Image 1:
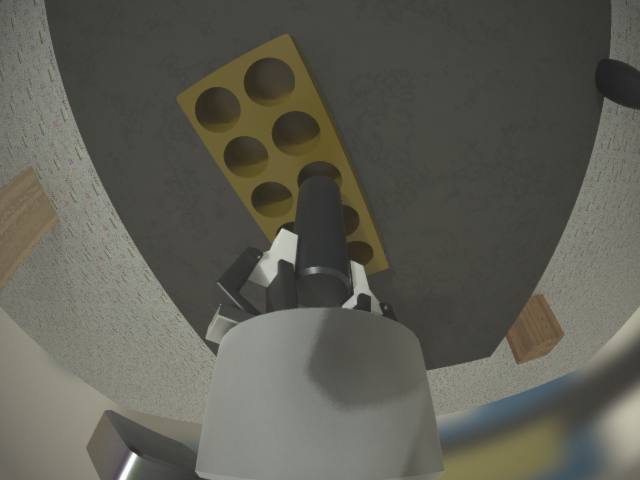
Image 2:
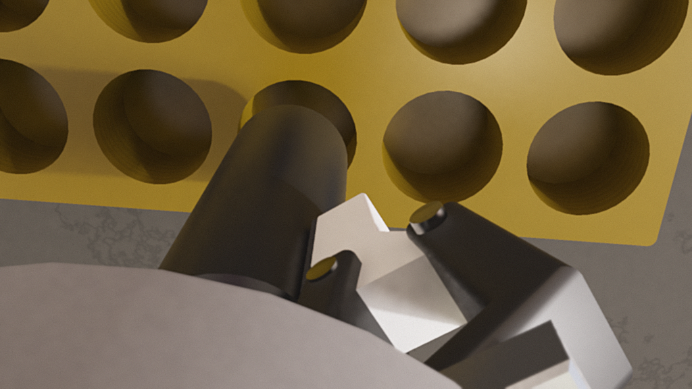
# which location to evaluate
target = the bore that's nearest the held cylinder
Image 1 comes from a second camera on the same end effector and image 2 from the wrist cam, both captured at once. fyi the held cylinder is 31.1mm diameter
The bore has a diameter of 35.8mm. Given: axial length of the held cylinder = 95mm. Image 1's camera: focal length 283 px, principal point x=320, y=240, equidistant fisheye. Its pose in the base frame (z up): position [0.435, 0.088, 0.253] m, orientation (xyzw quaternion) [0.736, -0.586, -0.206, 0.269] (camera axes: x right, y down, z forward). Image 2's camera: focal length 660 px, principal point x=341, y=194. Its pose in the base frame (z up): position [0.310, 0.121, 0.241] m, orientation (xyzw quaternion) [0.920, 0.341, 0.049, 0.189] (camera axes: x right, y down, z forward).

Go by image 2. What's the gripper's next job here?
It's lined up and straight, so guide it straight in.
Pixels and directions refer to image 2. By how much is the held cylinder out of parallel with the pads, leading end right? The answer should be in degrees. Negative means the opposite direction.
0
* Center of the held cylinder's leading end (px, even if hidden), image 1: x=319, y=192
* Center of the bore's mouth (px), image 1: x=319, y=181
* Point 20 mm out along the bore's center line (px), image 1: x=320, y=194
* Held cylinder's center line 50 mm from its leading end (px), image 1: x=319, y=234
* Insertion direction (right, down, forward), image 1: [-0.01, -0.64, 0.77]
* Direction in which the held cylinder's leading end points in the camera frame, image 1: [0.00, -0.63, 0.77]
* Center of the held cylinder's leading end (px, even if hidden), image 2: x=290, y=158
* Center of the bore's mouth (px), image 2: x=296, y=139
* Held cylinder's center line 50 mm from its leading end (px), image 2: x=266, y=238
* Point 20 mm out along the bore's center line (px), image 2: x=289, y=161
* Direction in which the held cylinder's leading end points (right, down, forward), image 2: [0.03, -0.37, 0.93]
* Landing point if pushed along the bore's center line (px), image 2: x=297, y=138
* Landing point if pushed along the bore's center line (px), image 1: x=319, y=181
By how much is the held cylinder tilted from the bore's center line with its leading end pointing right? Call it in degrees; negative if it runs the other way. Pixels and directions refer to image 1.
1
